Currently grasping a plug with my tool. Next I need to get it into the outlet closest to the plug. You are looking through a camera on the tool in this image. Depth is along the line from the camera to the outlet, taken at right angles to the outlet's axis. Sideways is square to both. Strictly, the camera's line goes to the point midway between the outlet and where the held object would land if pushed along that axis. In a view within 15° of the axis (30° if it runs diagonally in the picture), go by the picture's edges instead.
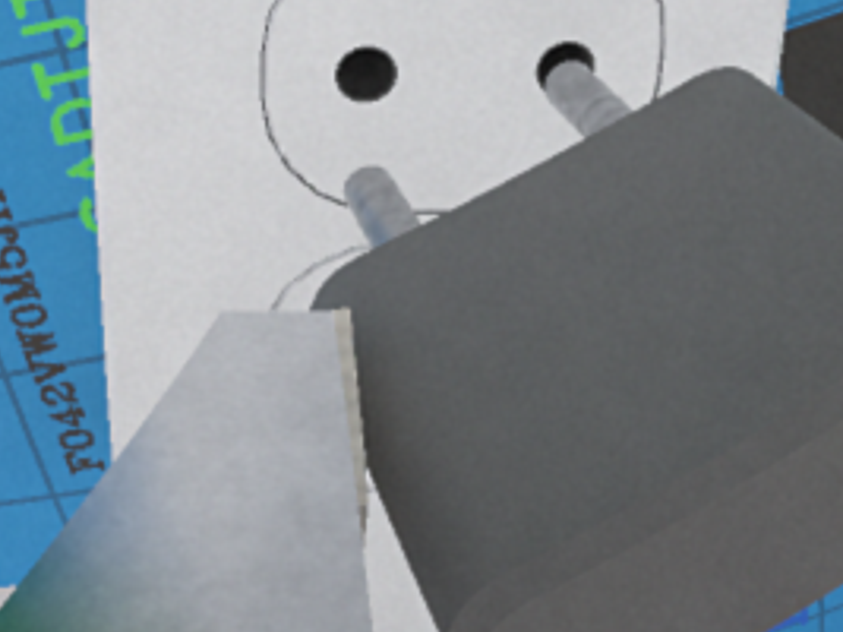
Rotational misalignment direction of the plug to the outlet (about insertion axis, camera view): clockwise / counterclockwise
counterclockwise
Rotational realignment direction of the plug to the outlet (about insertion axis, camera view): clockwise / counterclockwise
clockwise
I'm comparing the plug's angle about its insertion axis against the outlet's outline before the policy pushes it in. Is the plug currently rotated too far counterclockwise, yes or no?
Yes.
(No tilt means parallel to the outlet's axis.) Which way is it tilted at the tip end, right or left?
left
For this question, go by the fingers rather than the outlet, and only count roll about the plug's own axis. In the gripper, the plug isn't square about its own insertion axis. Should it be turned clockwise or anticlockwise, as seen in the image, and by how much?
clockwise, 24°
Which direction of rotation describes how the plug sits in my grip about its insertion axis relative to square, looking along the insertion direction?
Counterclockwise
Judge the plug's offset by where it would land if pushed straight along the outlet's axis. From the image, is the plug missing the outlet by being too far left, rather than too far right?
Yes
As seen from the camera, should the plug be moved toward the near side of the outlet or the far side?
far
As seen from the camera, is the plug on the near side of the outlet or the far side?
near
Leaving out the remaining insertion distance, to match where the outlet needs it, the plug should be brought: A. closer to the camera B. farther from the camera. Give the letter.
B
